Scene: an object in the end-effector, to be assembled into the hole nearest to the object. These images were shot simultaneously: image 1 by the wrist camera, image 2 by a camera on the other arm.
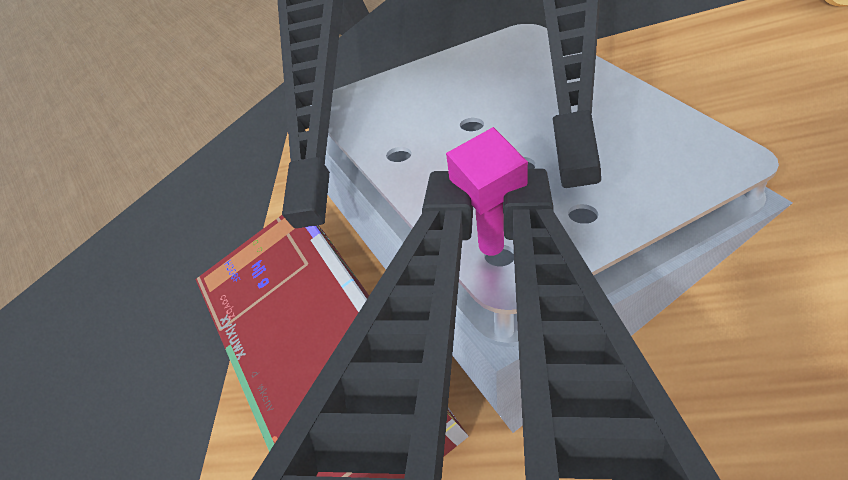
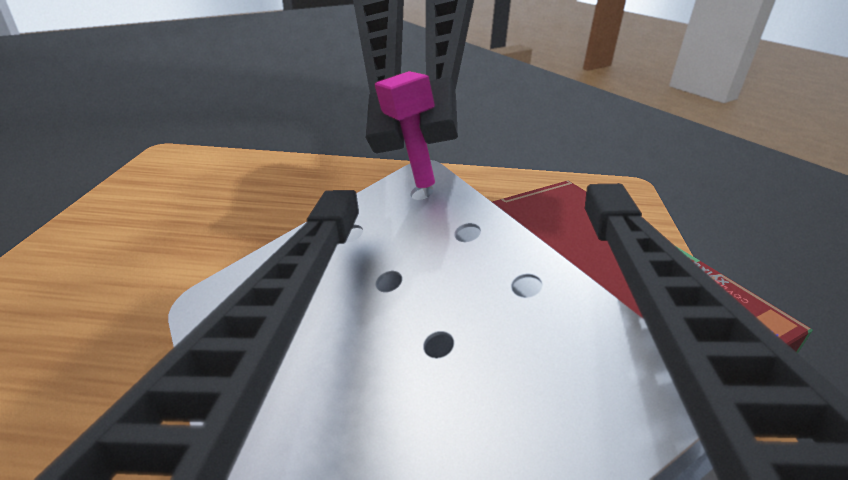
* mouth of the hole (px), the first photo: (499, 255)
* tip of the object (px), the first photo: (491, 244)
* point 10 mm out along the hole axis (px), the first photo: (499, 227)
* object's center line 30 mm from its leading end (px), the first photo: (487, 171)
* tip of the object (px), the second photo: (425, 183)
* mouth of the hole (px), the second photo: (422, 191)
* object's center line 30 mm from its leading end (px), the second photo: (404, 96)
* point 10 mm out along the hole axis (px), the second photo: (414, 168)
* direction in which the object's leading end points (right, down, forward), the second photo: [0.21, 0.84, 0.50]
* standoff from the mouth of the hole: 3.5 mm
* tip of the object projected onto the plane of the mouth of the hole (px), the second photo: (428, 191)
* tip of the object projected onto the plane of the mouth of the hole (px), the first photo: (491, 254)
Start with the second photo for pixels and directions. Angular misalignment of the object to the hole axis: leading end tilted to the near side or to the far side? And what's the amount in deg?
near side, 13°
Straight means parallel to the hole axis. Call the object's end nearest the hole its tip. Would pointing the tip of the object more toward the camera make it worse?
Yes
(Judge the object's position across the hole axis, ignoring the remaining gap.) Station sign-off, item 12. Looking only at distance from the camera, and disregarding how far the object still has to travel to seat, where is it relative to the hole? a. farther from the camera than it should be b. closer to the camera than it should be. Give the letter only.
b
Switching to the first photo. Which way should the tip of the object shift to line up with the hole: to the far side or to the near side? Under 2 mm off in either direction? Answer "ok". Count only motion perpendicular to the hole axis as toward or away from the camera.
ok
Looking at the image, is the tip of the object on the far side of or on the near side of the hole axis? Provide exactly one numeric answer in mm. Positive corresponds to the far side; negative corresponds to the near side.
0.4
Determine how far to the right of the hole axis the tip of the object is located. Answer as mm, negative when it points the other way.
-2.2
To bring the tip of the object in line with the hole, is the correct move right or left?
right
